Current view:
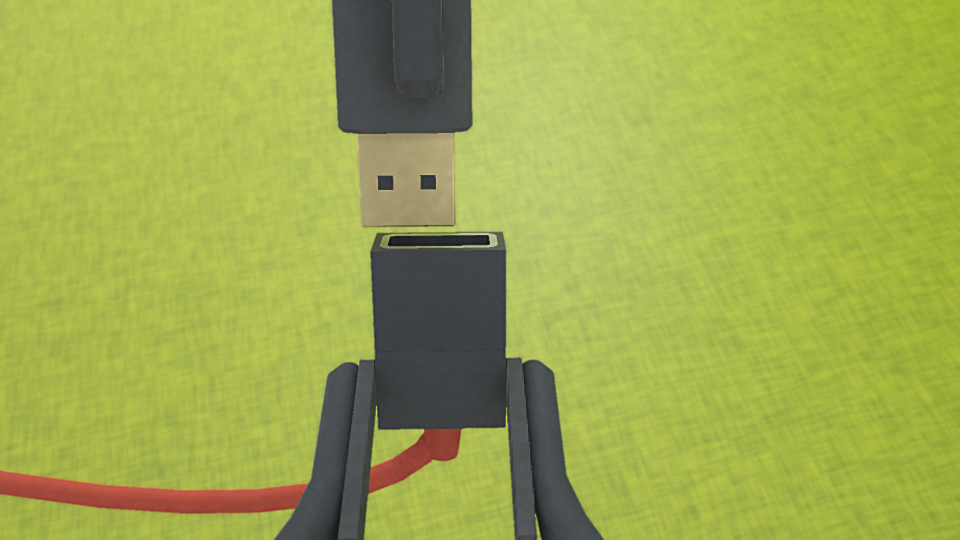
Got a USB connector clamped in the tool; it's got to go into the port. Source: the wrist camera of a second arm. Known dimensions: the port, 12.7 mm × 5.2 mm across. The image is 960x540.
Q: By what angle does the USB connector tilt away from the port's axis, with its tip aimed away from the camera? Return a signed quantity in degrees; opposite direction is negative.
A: -3

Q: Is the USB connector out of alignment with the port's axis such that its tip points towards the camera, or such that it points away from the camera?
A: Towards

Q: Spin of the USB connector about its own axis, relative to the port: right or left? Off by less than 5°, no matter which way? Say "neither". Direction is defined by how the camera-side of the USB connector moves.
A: neither

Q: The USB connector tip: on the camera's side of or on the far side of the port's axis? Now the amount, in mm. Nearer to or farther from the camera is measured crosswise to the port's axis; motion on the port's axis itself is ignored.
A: 3.4 mm to the far side

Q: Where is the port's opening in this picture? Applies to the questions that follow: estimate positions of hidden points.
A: (439, 240)

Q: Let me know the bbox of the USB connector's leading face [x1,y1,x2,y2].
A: [360, 219, 455, 227]

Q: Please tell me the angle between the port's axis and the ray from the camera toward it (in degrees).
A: 75

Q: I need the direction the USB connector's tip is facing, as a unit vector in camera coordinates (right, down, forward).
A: [0.01, 0.97, 0.25]

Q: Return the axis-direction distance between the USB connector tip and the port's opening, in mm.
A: 1.5

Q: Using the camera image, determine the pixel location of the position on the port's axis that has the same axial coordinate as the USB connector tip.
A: (439, 229)

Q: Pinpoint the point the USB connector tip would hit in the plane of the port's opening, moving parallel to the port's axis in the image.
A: (409, 234)

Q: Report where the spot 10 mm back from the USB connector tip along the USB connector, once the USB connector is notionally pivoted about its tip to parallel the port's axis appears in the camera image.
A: (406, 146)
